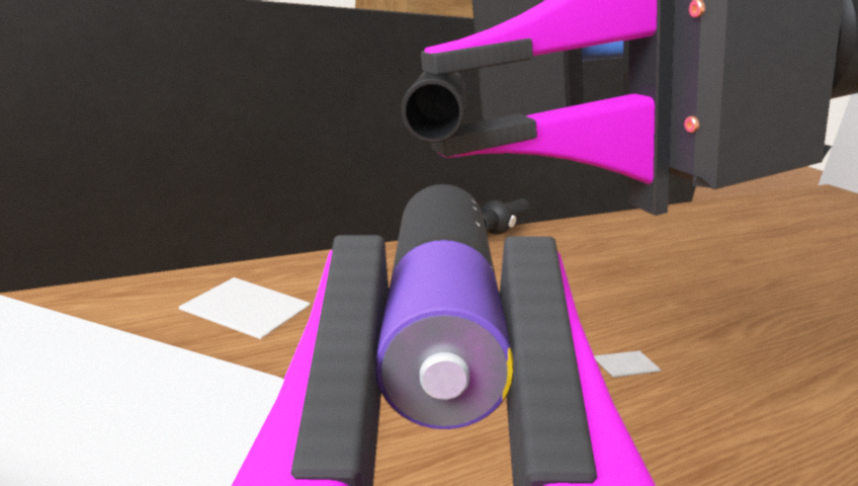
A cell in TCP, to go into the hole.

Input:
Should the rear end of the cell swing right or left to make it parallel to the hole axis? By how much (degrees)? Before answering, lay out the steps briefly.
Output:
Tip at (442, 223)
50 mm back along its center line: (444, 372)
If it were straight, that would be at (414, 379)
The difference has a component of 30.4 px right
At about 9.73 px/mm, that's 30.4 / 9.73 = 3.1 mm
Its rear end leans asin(3.1 / 50) = 4° that way, so its tip points left
=> left, 4°

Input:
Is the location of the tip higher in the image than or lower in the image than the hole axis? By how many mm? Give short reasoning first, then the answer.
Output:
Tip at (442, 223), hole at (432, 111)
Gap along the axis ≈ 69.2 mm
Pushed straight in, it lands at (457, 143)
Its miss has a component of 31.3 px down in the image
Scale that way ≈ 3.65 px/mm
Offset = 31.3 / 3.65 = 8.6 mm
=> lower, 8.6 mm

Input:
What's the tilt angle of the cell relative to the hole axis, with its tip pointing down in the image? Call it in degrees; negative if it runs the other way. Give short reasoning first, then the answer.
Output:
Tip at (442, 223)
50 mm back along its center line: (444, 372)
If it were straight, that would be at (414, 379)
The difference has a component of 7.3 px up in the image
At about 8.42 px/mm, that's 7.3 / 8.42 = 0.9 mm
Its rear end leans asin(0.9 / 50) = 1° that way, so its tip points down in the image
=> 1

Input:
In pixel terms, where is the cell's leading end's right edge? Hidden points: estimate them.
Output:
(483, 223)

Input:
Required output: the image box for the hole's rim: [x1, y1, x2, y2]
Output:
[405, 84, 459, 138]

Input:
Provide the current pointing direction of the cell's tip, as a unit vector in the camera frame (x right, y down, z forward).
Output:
[0.01, -0.34, 0.94]

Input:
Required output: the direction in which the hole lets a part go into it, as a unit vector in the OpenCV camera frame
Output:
[0.08, -0.35, 0.93]
